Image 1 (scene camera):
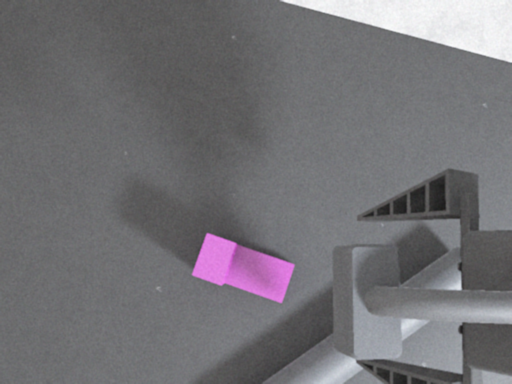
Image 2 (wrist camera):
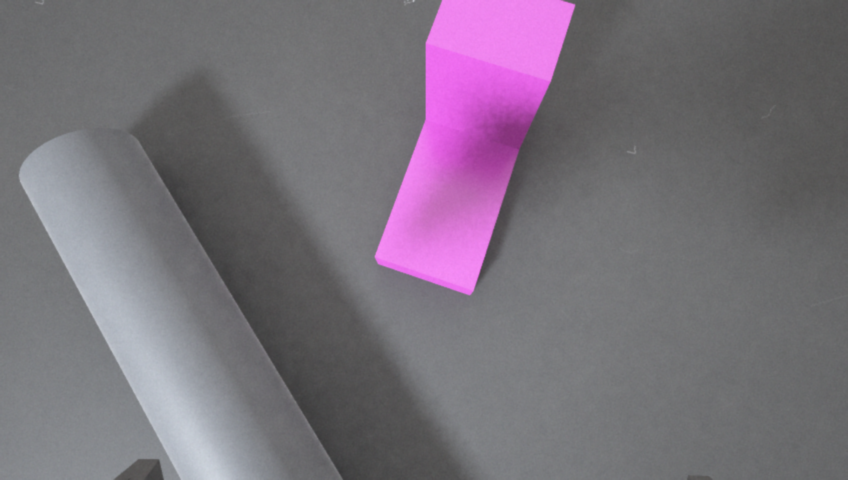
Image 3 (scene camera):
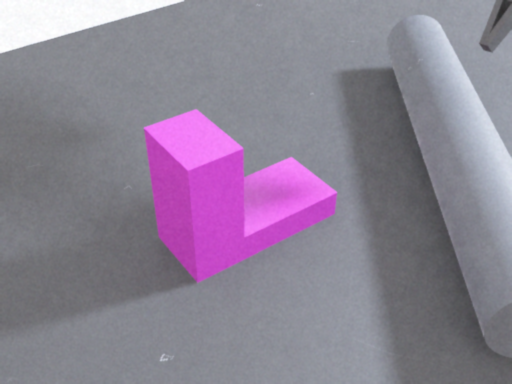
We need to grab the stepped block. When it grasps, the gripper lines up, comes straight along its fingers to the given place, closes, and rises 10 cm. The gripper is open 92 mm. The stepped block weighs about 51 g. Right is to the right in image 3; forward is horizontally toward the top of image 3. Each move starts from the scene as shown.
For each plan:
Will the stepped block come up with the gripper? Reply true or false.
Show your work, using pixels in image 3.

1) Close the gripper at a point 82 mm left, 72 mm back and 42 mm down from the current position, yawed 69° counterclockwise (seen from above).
Open fingertips: (65, 243) and (280, 161)
Their height above the table: 26 mm
Way in: clear.
The fingers overlap it by 30 mm from their tips.
Width at the pads: 22 mm
Once gripped, the pads press on it head-on.
Weight: about 51 g
Center of mass: (222, 199)
The pads can hold that.
Answer: true

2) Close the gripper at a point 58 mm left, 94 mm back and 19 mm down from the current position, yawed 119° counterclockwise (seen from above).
Open fingertips: (214, 290) and (260, 115)
Their height above the table: 49 mm
Way in: clear.
The fingers overlap it by 11 mm from their tips.
They meet a corner or a slope.
That's too steep for friction to hold.
Answer: false

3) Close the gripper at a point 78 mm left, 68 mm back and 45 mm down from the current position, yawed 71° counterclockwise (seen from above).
Open fingertips: (83, 240) and (288, 158)
Their height above the table: 23 mm
Way in: clear.
The fingers overlap it by 27 mm from their tips.
Width at the pads: 22 mm
Once gripped, the pads press on it head-on.
Weight: about 51 g
Center of mass: (222, 199)
The pads can hold that.
Answer: true

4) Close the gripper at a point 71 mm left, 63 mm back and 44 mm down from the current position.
Open fingertips: (132, 146) and (309, 234)
Their height above the table: 24 mm
Way in: clear.
The fingers overlap it by 15 mm from their tips.
They meet a corner or a slope.
That's too steep for friction to hold.
Answer: false

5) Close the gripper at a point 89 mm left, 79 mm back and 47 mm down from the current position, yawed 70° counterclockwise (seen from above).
Open fingertips: (44, 267) and (263, 180)
Their height above the table: 21 mm
Way in: clear.
The fingers overlap it by 33 mm from their tips.
Width at the pads: 21 mm
Once gripped, the pads press on it head-on.
Weight: about 51 g
Center of mass: (222, 199)
The pads can hold that.
Answer: true

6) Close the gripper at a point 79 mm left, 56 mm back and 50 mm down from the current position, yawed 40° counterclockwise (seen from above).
Open fingertips: (82, 192) and (304, 186)
Their height above the table: 18 mm
Way in: clear.
The fingers overlap it by 11 mm from their tips.
They meet a corner or a slope.
That's too steep for friction to hold.
Answer: false
